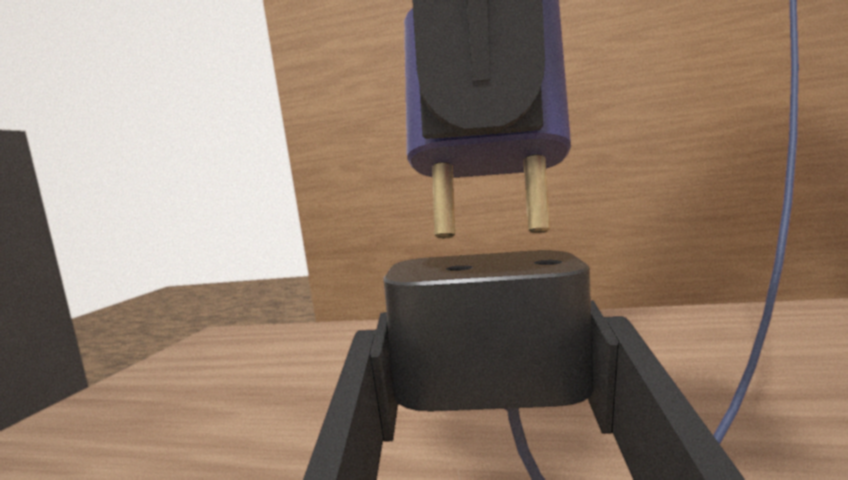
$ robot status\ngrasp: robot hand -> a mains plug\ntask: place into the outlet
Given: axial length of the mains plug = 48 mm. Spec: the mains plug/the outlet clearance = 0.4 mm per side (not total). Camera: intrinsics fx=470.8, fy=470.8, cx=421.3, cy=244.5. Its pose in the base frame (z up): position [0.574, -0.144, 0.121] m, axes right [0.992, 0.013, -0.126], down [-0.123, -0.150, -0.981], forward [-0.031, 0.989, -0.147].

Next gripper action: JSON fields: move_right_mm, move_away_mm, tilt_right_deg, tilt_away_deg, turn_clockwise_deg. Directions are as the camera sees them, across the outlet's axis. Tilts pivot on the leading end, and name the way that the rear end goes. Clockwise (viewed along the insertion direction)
{"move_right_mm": 2.1, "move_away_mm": 5.0, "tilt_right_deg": 0, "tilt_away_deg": -18, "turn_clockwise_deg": -5}
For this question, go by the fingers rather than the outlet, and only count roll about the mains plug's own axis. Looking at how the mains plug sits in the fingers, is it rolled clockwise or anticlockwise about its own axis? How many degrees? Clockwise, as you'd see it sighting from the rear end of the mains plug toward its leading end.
clockwise, 5 degrees
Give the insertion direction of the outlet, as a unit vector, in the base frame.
[-0.05, -0.01, -1.00]
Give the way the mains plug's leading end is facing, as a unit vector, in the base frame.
[-0.09, -0.32, -0.94]
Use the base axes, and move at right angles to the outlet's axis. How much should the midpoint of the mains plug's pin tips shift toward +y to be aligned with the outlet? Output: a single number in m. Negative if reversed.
0.0047
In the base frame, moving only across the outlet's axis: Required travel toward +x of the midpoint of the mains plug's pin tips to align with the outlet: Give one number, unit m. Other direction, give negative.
0.0027
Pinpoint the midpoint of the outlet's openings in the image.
x=503, y=265
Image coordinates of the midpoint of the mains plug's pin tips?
x=491, y=234
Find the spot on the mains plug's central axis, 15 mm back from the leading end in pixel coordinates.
x=487, y=164
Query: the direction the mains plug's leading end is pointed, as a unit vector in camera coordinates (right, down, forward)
[0.02, 0.98, -0.17]
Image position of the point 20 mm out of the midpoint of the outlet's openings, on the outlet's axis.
x=498, y=171
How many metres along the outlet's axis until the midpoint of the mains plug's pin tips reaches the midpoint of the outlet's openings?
0.0074 m
